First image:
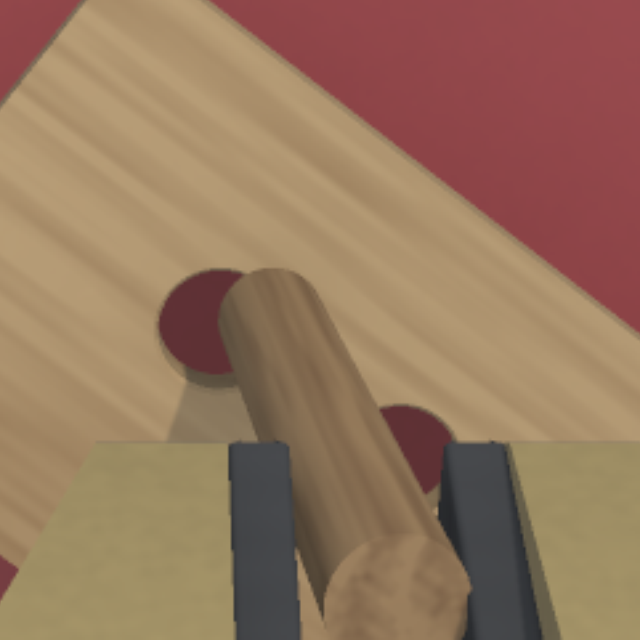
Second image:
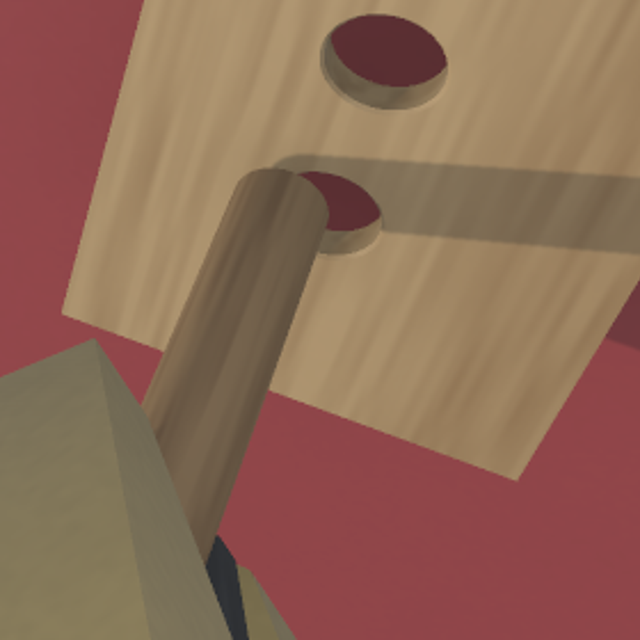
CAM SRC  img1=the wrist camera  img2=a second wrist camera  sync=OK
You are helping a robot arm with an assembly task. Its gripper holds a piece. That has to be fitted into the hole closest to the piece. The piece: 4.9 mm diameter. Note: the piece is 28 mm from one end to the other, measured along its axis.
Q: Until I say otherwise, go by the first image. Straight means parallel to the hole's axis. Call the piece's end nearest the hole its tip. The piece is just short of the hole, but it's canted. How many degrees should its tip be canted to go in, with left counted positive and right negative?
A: -5°
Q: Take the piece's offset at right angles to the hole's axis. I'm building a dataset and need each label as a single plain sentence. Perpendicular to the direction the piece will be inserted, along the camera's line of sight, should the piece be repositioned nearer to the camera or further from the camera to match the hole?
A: It should be repositioned further from the camera.
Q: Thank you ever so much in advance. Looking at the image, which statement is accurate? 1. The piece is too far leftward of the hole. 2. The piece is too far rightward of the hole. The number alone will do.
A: 2
